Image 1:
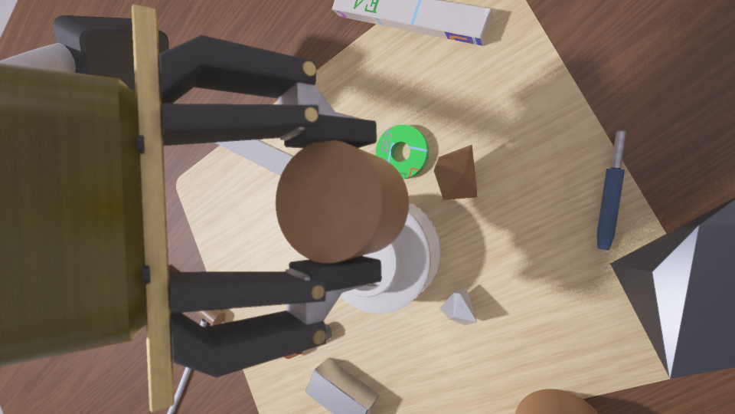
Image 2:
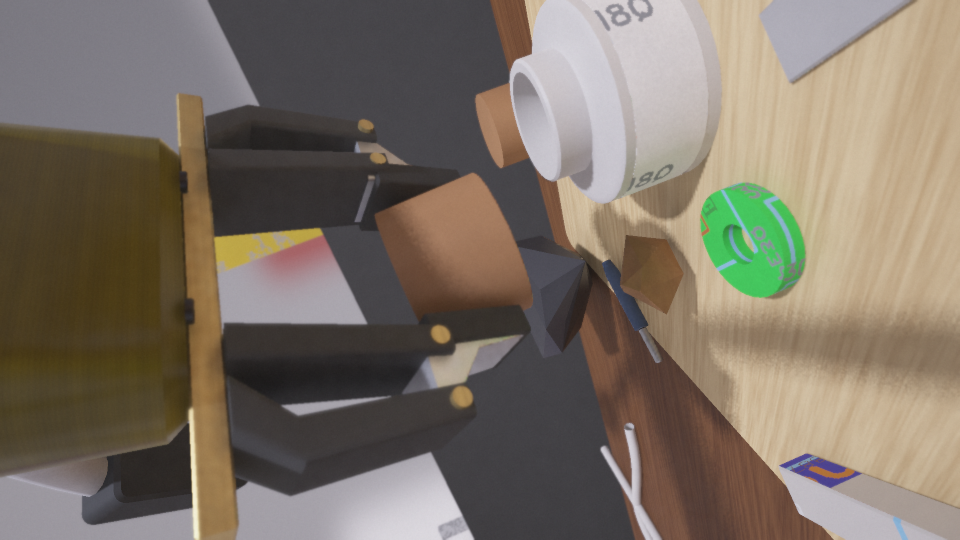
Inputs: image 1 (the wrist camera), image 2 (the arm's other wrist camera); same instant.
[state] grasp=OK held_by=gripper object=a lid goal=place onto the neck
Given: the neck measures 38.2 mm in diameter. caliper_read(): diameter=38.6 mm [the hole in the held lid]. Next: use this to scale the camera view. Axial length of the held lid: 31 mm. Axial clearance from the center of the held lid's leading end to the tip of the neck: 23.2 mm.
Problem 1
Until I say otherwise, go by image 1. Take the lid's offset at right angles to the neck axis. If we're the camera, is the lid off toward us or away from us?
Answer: toward us
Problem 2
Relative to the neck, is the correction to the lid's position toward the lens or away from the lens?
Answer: Away from the lens
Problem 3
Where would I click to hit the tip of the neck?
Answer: (361, 260)
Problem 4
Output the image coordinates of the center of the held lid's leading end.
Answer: (361, 203)
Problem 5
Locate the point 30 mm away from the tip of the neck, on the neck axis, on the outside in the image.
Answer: (332, 271)
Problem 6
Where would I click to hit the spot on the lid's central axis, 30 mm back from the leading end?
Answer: (325, 201)
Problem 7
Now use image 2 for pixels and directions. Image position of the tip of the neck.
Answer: (532, 123)
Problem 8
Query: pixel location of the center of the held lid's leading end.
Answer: (500, 240)
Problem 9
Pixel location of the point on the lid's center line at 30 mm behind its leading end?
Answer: (408, 281)
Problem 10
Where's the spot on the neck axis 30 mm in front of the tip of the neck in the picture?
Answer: (442, 157)
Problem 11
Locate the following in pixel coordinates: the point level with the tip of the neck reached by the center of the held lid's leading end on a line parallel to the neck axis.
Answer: (571, 213)
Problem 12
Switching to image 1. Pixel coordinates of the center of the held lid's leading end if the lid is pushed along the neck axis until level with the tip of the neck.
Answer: (381, 203)
